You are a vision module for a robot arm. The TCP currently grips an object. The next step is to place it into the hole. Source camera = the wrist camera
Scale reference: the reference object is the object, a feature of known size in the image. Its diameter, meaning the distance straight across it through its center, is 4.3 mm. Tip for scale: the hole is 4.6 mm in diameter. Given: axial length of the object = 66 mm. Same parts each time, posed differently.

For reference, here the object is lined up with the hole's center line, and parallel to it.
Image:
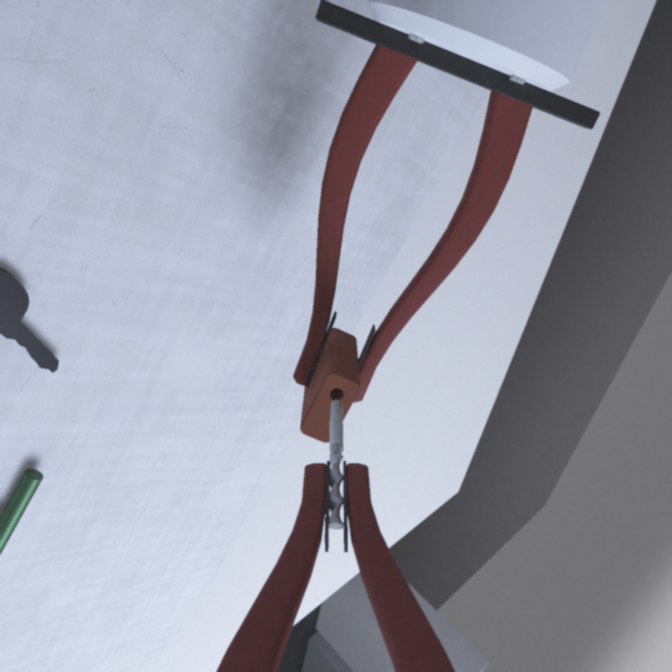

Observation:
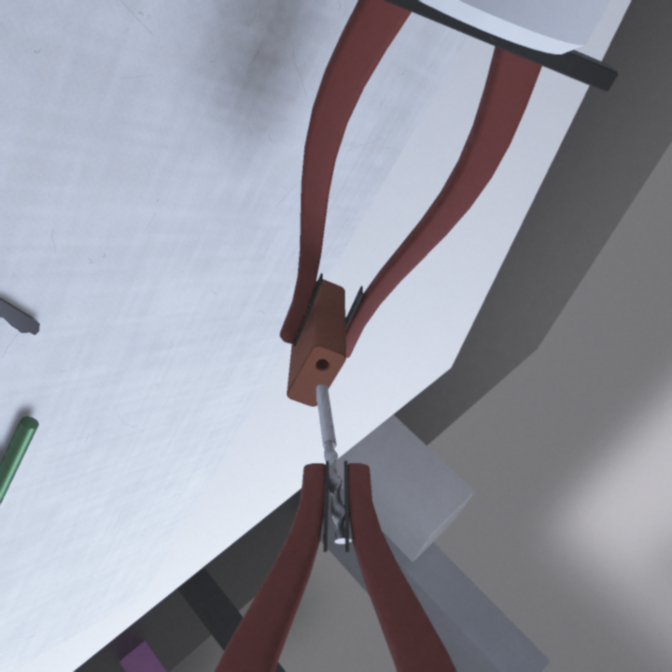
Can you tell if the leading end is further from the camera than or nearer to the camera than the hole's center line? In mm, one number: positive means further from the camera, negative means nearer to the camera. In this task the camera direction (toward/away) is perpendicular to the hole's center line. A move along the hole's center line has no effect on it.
1.1
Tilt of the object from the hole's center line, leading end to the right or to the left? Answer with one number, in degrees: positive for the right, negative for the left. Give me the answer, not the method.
-6
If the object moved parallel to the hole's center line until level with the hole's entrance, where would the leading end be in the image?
(322, 367)
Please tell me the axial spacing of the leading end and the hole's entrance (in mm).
11.8

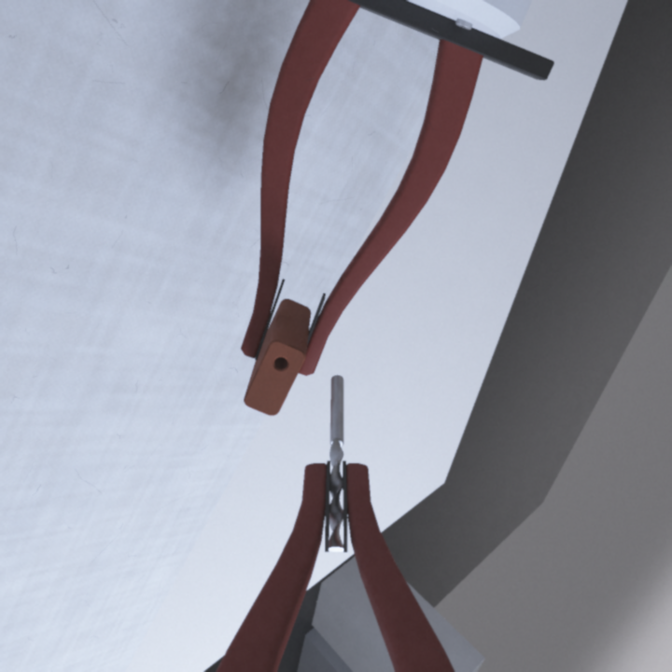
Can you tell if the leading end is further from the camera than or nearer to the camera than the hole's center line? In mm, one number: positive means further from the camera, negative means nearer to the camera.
2.0
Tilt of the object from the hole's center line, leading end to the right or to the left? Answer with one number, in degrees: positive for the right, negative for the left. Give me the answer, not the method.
-1
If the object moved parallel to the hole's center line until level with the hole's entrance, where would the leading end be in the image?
(337, 374)
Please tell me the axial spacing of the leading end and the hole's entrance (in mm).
3.2

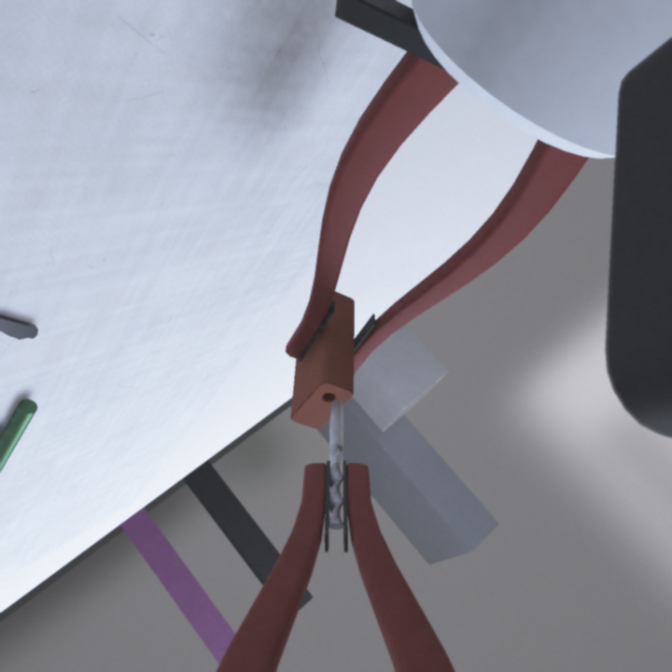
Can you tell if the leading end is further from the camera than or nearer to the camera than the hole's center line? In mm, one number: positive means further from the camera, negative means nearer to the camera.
-1.9
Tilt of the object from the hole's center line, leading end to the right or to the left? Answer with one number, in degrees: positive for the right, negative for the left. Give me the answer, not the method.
-1
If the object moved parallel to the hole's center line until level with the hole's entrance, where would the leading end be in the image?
(337, 394)
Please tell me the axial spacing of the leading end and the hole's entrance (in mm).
4.3

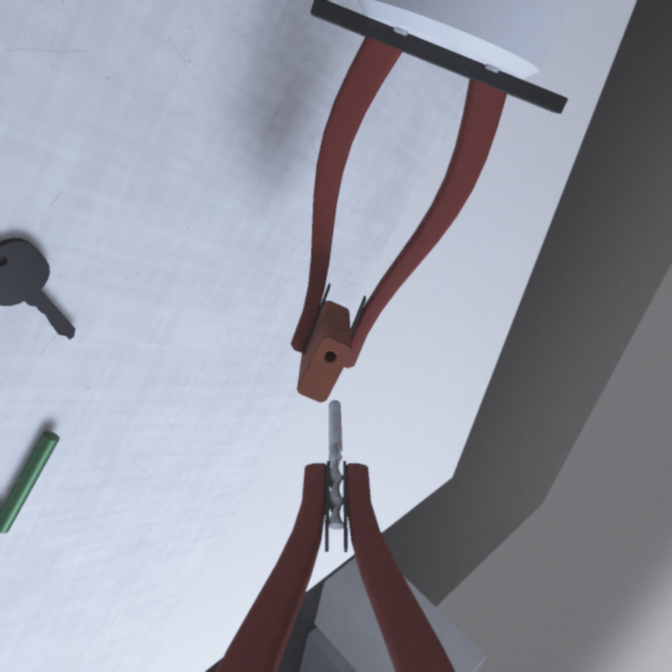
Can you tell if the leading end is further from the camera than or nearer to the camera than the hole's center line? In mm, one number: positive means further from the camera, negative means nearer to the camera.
4.2
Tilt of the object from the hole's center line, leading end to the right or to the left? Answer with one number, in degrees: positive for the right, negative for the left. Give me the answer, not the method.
-1
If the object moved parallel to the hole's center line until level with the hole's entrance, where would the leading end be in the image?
(335, 366)
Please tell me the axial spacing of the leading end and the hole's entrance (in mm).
32.8

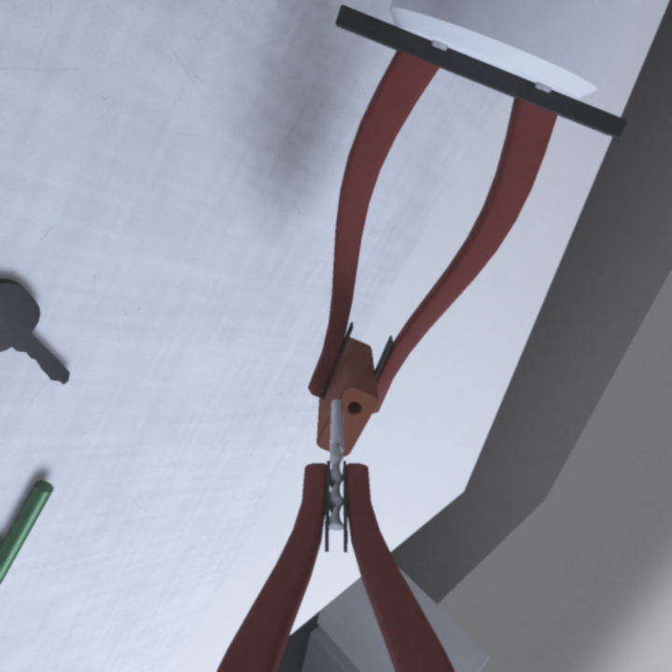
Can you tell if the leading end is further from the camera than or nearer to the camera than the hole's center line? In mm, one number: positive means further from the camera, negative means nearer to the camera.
-3.0
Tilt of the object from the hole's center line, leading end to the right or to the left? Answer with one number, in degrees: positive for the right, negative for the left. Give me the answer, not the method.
0
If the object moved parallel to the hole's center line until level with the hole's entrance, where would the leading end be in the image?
(337, 400)
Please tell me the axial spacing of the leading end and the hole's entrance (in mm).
2.4

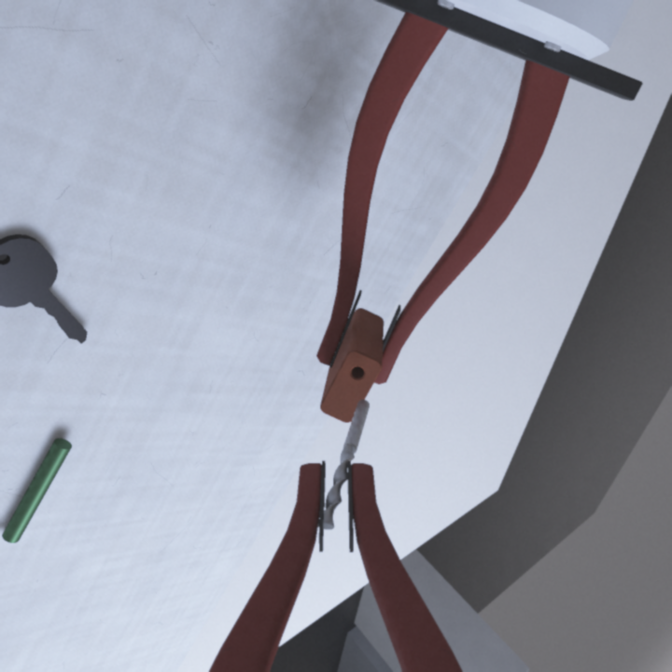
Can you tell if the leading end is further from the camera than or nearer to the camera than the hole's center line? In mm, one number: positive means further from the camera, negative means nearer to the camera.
8.0
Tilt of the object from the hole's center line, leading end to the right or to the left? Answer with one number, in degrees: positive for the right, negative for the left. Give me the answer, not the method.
6
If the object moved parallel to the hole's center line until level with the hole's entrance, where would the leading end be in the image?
(364, 394)
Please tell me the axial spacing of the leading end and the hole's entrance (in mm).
7.6

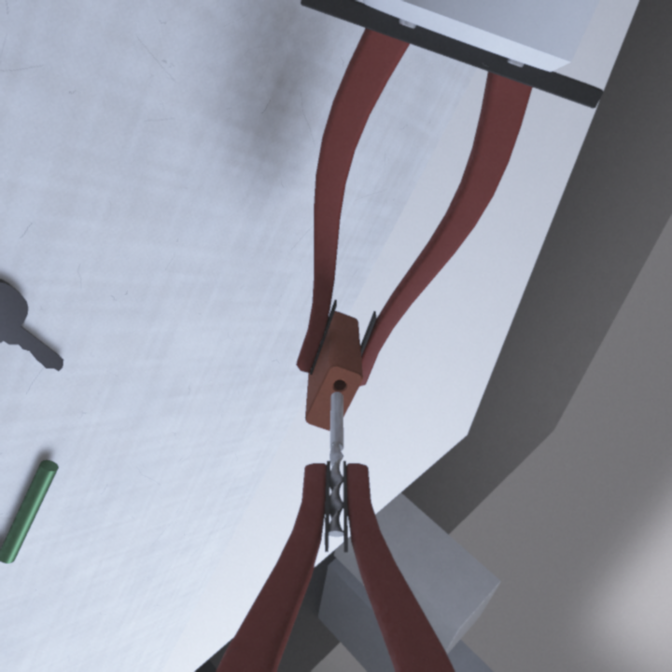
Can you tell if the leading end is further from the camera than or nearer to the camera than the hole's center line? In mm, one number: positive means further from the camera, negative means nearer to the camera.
-2.2
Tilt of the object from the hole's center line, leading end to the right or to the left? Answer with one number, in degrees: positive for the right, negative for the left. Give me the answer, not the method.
0
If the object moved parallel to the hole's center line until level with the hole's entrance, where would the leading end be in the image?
(337, 380)
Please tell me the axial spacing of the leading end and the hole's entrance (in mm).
10.8
